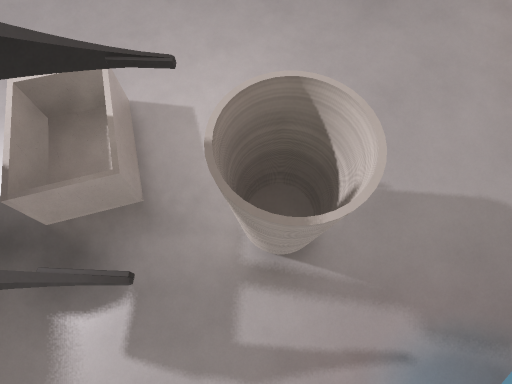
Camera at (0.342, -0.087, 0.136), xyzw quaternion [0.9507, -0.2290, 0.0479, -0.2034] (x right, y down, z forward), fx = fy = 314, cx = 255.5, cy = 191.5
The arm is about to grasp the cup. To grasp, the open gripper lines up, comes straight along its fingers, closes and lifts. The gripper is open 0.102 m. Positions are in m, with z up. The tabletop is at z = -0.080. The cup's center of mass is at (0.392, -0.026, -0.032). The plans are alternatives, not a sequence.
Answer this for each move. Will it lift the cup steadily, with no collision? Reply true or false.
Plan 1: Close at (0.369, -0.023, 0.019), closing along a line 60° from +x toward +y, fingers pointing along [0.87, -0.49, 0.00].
false
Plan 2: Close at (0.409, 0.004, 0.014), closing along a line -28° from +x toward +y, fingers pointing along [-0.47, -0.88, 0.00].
false
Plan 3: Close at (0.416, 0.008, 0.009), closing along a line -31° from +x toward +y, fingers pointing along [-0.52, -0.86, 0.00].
false
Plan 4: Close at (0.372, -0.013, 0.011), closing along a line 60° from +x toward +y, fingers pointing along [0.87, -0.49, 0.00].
false
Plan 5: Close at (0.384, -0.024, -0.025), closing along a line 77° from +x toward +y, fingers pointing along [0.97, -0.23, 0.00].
false
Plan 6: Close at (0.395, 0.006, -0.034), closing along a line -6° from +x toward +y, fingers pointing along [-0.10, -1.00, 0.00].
false
